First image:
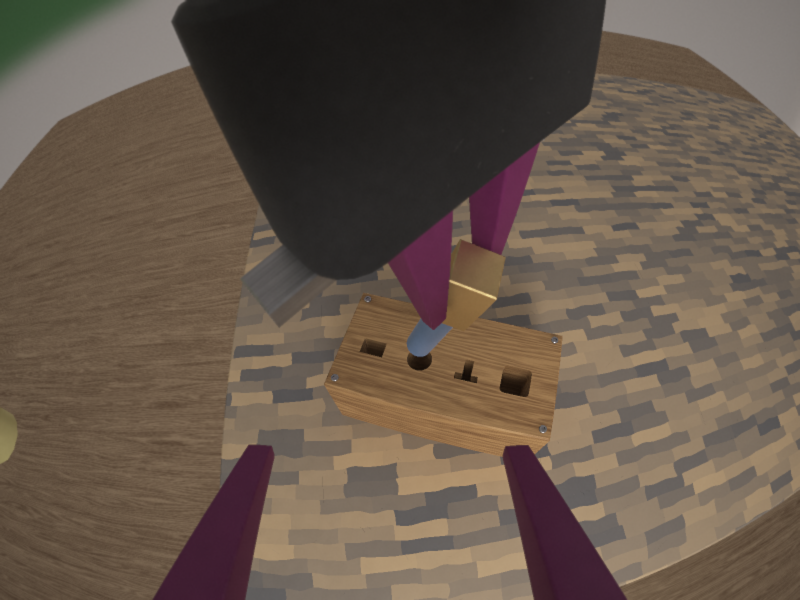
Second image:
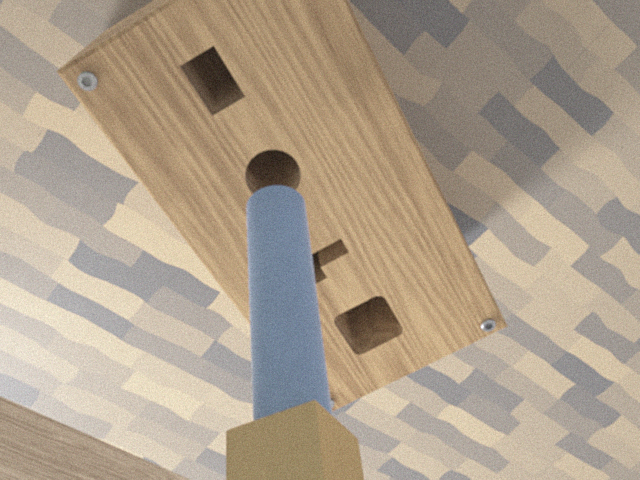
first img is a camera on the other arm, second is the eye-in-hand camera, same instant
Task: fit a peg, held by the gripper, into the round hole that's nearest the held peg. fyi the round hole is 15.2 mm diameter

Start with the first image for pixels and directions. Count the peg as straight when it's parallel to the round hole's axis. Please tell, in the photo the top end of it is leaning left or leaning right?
right
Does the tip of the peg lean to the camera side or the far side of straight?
It leans to the far side, by 13°.
